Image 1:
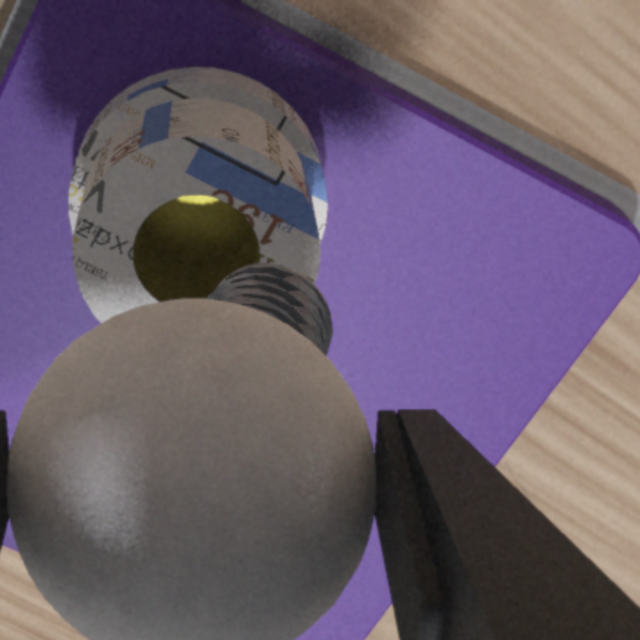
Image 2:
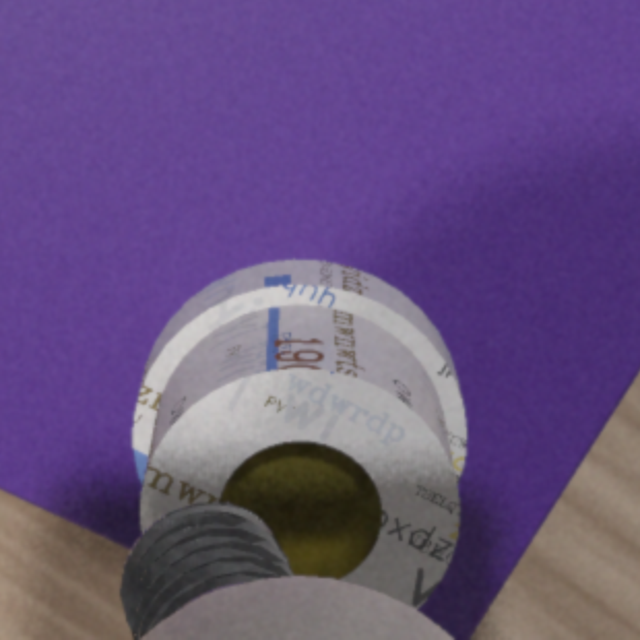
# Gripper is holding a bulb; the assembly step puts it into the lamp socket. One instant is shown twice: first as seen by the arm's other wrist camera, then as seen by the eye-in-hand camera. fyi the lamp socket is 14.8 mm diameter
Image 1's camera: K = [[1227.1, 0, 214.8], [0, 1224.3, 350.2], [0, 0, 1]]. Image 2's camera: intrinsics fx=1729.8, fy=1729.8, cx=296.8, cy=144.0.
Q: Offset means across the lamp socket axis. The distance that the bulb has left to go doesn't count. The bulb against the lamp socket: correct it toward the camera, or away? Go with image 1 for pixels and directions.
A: toward the camera
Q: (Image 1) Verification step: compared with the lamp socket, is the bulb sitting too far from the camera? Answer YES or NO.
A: YES
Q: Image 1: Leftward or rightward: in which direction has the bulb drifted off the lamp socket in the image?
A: Rightward
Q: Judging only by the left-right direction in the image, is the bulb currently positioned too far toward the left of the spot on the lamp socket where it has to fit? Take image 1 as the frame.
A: No
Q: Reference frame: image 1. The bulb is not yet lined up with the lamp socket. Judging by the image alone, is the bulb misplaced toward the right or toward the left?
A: Toward the right
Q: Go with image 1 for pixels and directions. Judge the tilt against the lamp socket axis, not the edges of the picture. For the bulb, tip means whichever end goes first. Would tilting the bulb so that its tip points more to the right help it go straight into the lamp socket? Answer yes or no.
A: no
